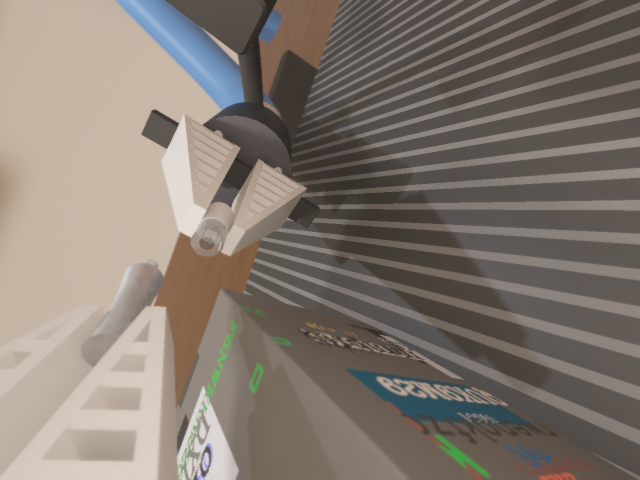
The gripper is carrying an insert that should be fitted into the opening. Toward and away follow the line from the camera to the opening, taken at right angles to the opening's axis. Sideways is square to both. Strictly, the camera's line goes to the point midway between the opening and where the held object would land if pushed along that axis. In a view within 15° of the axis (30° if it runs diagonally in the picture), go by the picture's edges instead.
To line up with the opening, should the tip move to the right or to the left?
Right
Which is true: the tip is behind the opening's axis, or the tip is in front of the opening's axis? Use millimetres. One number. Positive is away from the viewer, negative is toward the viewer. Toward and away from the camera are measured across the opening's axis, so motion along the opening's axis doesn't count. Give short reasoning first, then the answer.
Tip at (150, 264), opening at (206, 244)
Gap along the axis ≈ 2.6 mm
Pushed straight in, it lands at (153, 260)
Its miss has a component of 37.6 px away from the viewer
Scale that way ≈ 2.73 px/mm
Offset = 37.6 / 2.73 = 13.8 mm
=> 13.8
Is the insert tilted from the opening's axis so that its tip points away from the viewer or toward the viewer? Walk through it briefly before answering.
If it were straight, the insert would be seen about 37° from end-on
It's seen about 33° from end-on
Its back end leans 37 - 33 = 4° toward the viewer, so its tip points away from the viewer
=> Away
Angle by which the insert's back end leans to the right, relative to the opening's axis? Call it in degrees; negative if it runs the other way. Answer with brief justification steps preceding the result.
Tip at (150, 264)
30 mm back along its center line: (119, 330)
If it were straight, that would be at (105, 331)
The difference has a component of 11.8 px to the right
At about 4.68 px/mm, that's 11.8 / 4.68 = 2.5 mm
Its back end leans asin(2.5 / 30) = 5° that way, so its tip points to the left
=> 5
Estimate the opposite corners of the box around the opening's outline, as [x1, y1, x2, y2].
[199, 237, 214, 250]
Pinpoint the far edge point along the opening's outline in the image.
(203, 249)
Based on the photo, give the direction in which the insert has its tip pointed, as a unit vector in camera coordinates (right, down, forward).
[-0.19, -0.45, 0.88]
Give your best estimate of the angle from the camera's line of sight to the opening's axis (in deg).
30 deg
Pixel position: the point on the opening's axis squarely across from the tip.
(205, 248)
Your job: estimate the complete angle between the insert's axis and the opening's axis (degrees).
6 deg
